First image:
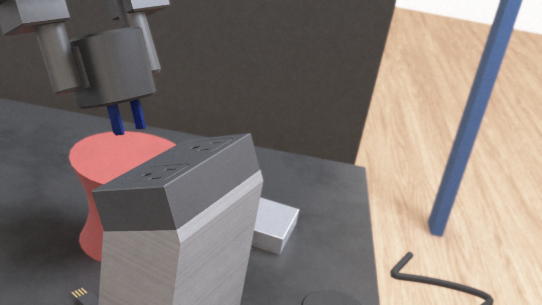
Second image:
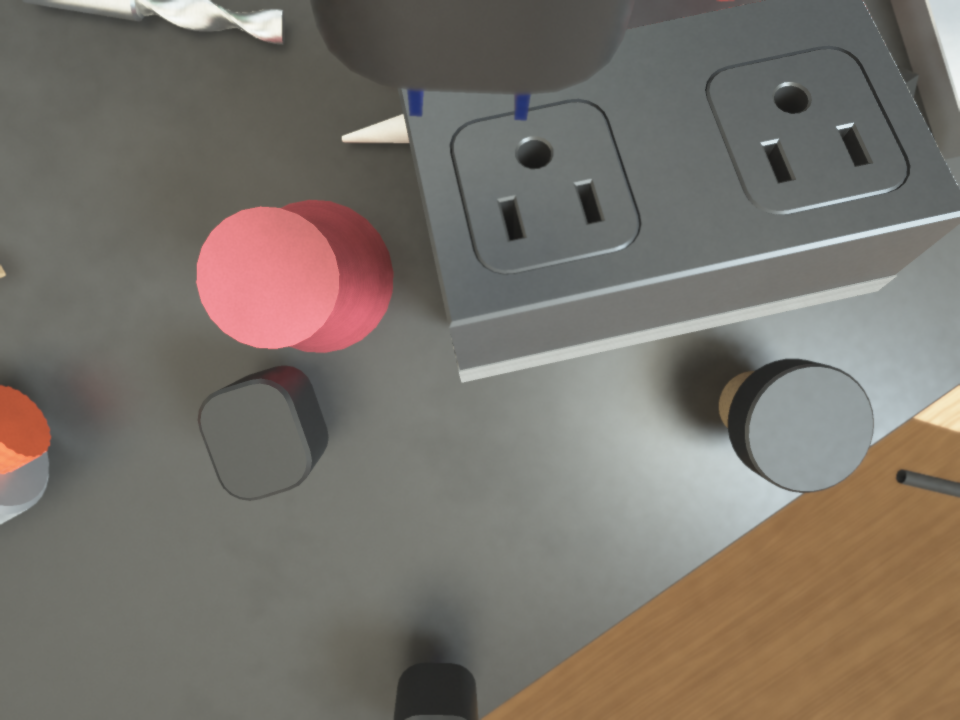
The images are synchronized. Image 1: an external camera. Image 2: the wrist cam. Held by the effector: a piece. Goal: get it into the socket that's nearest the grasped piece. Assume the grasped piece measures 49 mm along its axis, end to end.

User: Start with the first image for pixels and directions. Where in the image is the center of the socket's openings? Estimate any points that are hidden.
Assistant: (155, 173)
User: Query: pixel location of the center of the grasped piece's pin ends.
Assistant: (124, 132)
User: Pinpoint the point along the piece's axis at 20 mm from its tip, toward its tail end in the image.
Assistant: (115, 92)
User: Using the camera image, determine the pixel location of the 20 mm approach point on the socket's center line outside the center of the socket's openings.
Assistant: (144, 136)
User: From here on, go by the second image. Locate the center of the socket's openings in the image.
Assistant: (542, 182)
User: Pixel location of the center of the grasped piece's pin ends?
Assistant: (469, 66)
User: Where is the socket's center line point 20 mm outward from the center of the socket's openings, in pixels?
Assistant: (549, 98)
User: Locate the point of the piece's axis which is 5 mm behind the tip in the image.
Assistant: (470, 34)
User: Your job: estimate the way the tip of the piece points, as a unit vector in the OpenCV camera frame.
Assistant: [-0.04, 0.33, 0.94]
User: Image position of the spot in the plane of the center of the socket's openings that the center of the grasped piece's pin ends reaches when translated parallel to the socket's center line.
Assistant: (479, 181)
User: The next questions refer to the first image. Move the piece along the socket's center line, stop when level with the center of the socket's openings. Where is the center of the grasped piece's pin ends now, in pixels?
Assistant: (139, 181)
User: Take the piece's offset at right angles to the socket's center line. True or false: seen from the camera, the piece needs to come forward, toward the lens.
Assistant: False
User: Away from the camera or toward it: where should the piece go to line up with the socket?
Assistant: Away from it
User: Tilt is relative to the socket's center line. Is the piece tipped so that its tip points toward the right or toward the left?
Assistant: Its tip points toward the left.
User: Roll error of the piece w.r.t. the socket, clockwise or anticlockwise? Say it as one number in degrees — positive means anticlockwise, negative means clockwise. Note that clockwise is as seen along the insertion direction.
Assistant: -13
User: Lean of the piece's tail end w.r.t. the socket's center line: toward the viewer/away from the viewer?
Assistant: away
